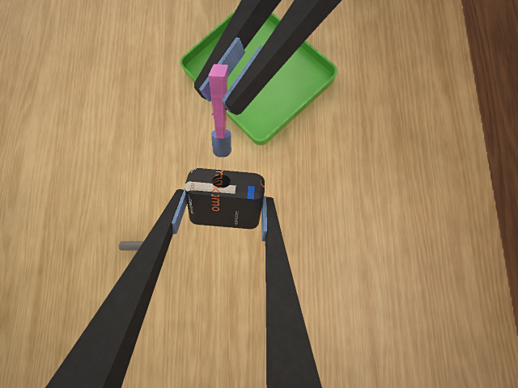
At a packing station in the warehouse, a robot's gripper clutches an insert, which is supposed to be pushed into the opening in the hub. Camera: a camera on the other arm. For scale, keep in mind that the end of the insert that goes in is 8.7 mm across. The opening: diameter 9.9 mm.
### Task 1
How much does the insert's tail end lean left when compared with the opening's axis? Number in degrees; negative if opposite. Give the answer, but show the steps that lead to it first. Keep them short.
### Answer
Tip at (222, 152)
30 mm back along its center line: (219, 88)
If it were straight, that would be at (222, 90)
The difference has a component of 2.7 px left
At about 2.61 px/mm, that's 2.7 / 2.61 = 1.0 mm
Its tail end leans asin(1.0 / 30) = 2° that way, so its tip points right
Answer: 2
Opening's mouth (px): (221, 181)
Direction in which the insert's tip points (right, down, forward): [-0.04, 0.73, 0.68]
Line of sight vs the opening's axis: 45 degrees
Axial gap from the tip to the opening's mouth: 18.5 mm
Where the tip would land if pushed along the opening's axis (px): (222, 180)
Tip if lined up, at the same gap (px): (221, 153)
